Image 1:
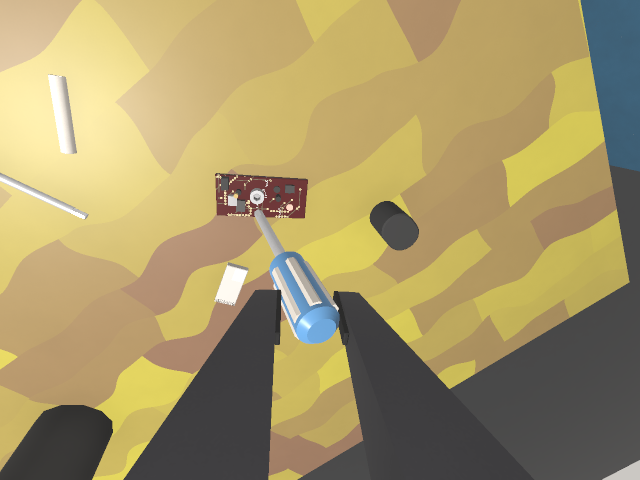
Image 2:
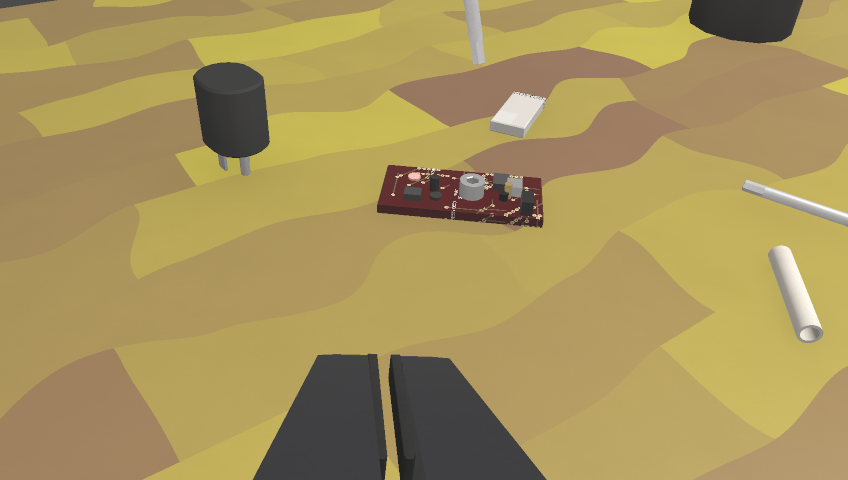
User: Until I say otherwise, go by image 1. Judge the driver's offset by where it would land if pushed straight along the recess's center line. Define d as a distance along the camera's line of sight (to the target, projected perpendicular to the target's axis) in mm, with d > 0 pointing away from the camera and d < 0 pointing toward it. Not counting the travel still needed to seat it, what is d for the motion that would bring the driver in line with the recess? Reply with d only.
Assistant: 9.4

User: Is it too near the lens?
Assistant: Yes

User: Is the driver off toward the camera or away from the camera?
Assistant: toward the camera

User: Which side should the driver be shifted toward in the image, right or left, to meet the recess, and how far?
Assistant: Left, 1.6 mm

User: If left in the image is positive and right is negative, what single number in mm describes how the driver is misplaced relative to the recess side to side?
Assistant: -1.6 mm

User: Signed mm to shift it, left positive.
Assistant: 1.6 mm

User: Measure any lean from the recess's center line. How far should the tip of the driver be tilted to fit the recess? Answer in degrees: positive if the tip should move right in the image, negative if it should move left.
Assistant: +12.5°
